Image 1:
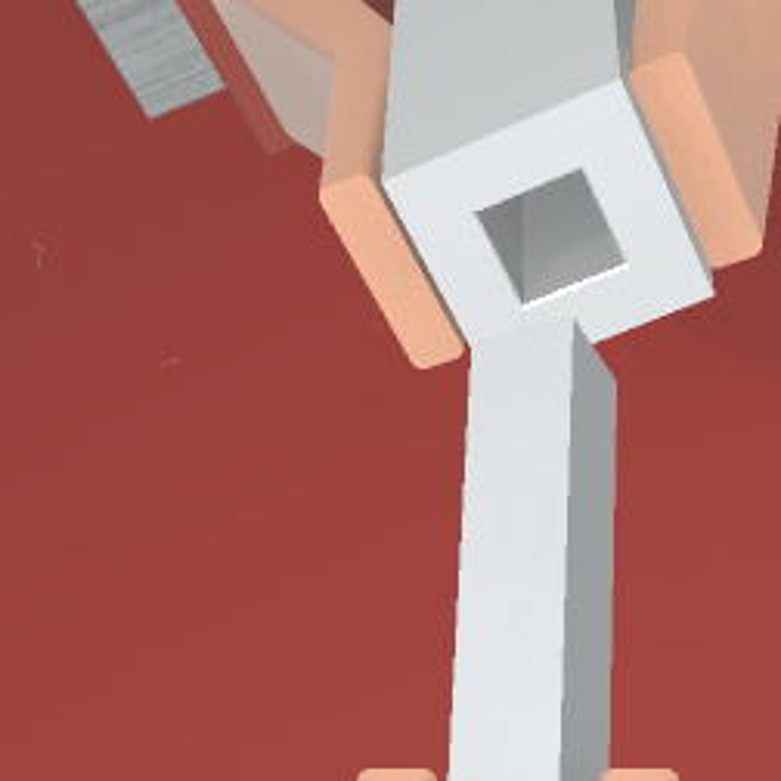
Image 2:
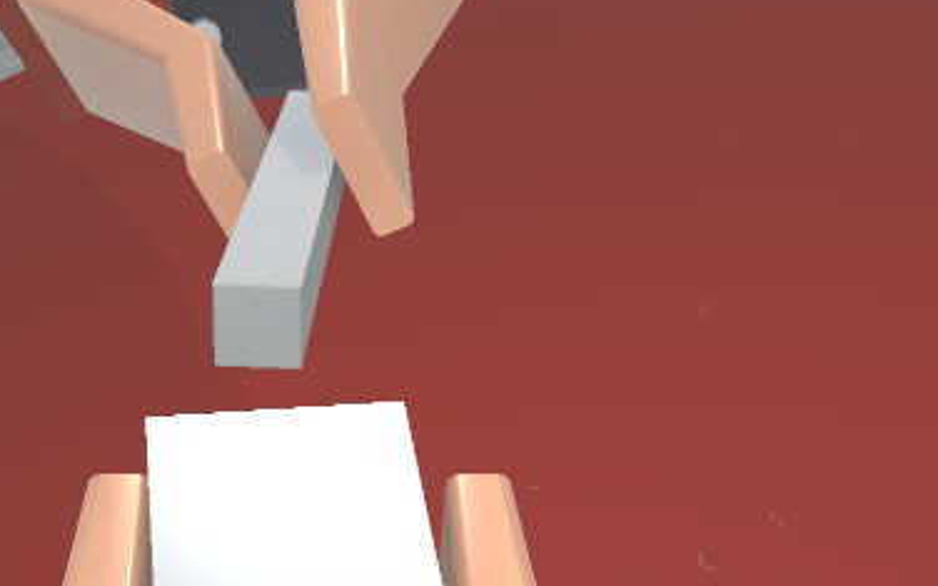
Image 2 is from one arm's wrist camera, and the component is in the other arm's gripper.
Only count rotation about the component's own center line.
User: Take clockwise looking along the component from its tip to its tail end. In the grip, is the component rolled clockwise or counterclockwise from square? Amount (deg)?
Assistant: clockwise, 25°

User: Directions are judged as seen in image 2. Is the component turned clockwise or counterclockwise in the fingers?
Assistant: clockwise
